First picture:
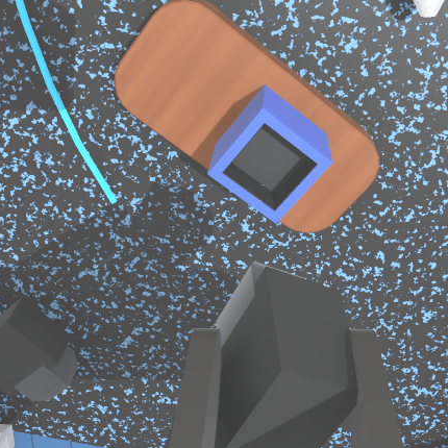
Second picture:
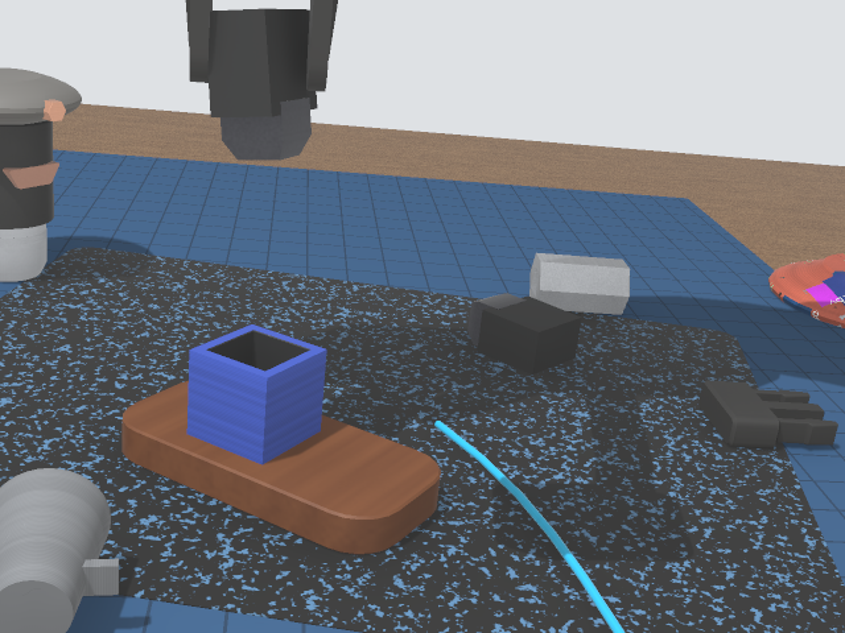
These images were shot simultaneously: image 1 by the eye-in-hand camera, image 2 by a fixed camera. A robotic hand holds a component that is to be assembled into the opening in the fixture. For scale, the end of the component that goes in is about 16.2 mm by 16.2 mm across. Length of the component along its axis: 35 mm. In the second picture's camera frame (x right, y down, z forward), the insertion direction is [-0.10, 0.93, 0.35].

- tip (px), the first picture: (266, 288)
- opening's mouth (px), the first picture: (269, 168)
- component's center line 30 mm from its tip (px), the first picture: (283, 406)
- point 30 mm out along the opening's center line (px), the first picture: (268, 218)
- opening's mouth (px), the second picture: (259, 349)
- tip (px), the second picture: (268, 157)
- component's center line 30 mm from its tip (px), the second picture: (260, 31)
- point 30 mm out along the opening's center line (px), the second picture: (265, 237)
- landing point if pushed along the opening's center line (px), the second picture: (259, 339)
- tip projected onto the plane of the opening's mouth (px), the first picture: (269, 191)

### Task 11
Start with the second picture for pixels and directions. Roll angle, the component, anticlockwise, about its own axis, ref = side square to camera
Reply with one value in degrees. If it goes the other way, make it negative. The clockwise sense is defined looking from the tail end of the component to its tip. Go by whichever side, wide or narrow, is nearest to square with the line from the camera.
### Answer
-27

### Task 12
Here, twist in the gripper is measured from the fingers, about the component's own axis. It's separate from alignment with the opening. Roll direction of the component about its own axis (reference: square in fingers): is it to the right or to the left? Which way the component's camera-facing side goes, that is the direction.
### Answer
left

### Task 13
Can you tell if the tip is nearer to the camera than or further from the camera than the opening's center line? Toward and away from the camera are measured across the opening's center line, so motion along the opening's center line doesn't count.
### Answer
further

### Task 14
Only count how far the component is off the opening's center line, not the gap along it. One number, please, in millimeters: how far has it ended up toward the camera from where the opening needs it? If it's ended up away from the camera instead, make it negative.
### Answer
-6.9 mm

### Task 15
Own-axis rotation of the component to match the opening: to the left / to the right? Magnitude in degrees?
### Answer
left, 12 degrees

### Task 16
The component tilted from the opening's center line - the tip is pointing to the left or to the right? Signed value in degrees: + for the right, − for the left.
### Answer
7

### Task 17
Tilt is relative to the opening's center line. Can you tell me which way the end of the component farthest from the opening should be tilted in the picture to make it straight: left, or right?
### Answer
Right

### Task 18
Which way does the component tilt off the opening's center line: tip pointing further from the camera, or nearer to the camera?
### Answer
nearer

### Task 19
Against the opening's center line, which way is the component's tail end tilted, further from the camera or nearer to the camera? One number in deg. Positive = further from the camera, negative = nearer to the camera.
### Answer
7
